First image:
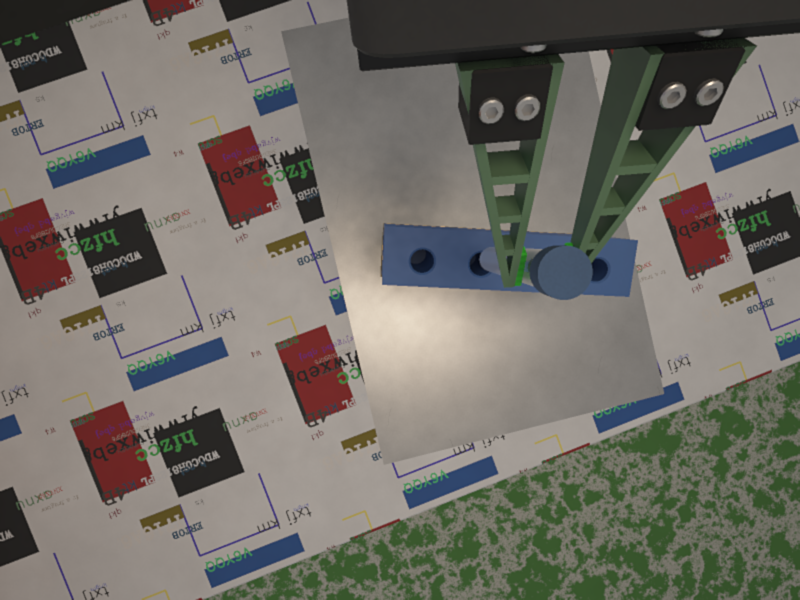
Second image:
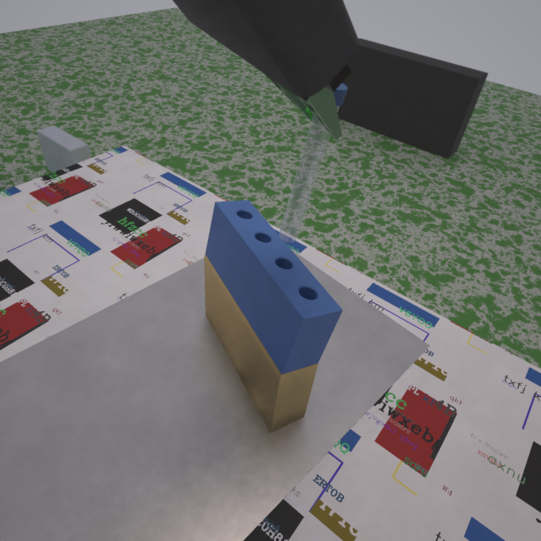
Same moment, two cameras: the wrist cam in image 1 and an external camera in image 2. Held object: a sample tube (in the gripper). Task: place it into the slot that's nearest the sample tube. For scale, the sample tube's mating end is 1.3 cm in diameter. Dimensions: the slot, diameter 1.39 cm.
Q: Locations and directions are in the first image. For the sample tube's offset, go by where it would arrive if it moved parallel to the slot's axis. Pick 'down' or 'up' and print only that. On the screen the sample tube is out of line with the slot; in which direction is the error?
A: up

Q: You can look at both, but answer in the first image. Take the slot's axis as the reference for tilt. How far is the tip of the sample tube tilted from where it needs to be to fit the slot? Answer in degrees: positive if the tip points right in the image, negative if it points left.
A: +3°

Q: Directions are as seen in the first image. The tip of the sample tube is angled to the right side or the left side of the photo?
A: It is angled to the right side.

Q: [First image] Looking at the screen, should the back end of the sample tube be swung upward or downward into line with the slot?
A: downward

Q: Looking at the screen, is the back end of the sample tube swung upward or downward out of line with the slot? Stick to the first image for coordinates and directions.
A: upward

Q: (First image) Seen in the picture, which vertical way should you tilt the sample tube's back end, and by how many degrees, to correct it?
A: Down, 4°
